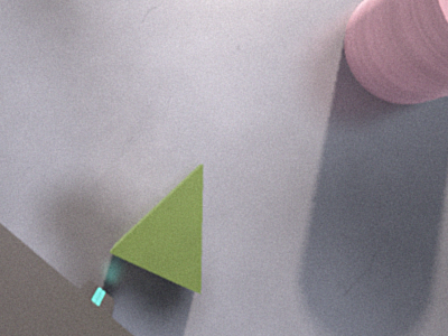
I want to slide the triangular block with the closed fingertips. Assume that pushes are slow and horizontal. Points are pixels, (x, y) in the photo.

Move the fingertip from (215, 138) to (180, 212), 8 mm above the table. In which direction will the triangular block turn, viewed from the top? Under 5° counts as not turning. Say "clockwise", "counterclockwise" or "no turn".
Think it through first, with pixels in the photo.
In the photo, it goes mostly down.
The center of mass is at (171, 232).
The push's line passes through the center of mass.
Pushing down, through the center of mass, slides it with almost no turn.
Answer: no turn
